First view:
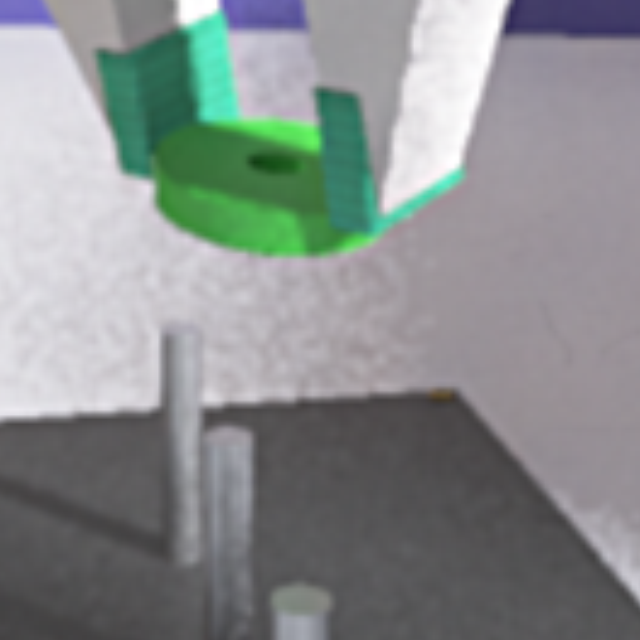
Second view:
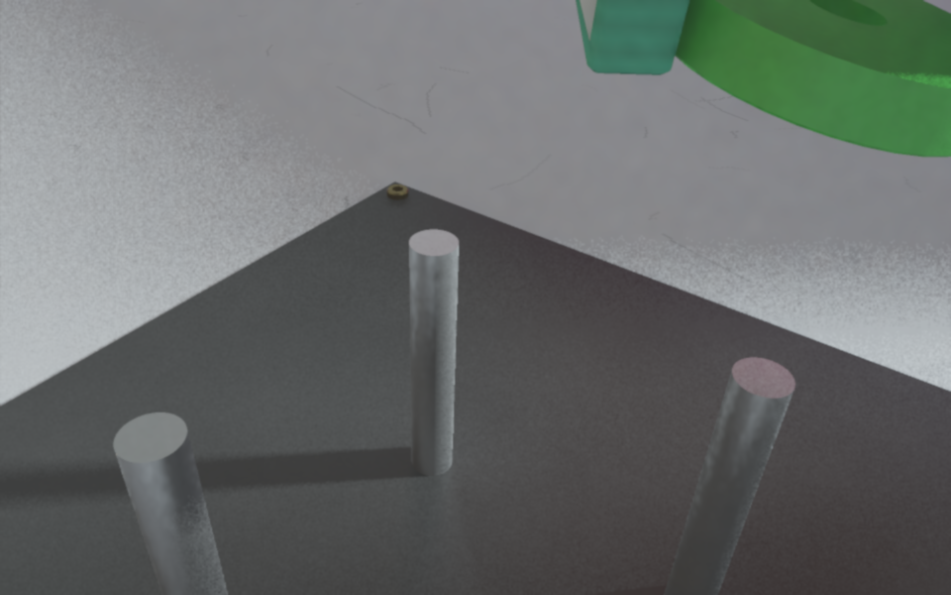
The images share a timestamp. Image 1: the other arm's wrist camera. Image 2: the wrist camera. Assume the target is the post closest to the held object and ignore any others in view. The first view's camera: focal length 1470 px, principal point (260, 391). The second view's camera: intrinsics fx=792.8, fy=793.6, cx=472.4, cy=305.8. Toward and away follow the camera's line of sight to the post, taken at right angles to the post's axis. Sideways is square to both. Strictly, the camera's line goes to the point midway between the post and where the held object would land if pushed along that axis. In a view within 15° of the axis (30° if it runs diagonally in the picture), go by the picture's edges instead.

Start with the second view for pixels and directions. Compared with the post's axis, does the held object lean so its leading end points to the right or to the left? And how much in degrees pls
11 deg left
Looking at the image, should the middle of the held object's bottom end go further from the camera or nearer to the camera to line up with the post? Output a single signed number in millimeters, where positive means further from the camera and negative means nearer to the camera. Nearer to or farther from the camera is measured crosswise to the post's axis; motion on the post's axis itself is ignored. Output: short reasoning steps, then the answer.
The second view: leading end at (814, 69), post at (763, 377)
The first view: leading end at (271, 204), post at (228, 437)
Let g be the gap along the axis, d the offset away from the second view's camera, and s the offset to the right in the second view
s ≈ -3.8 mm
In the second view it looks 26.5 mm out along the axis: 0.79 g + 0.61 d + 0.02 s = 26.5
In the first view it looks 5.2 mm across the axis (right is positive): 0.94 d + 0.33 s = 5.2
Solving: g = 28.3 mm, d = 6.9 mm
=> -6.9
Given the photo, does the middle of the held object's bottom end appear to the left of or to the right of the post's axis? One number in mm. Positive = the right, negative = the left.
-3.8
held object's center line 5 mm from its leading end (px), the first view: (275, 166)
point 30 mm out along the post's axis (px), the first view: (228, 203)
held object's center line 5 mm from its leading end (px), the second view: (843, 12)
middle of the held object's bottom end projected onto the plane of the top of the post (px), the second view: (737, 329)
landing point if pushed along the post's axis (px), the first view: (268, 418)
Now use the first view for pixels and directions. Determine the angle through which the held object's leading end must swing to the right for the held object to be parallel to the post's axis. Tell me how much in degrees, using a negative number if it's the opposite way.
5
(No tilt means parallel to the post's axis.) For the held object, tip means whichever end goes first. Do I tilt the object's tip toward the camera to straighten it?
Yes.
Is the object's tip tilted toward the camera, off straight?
No.
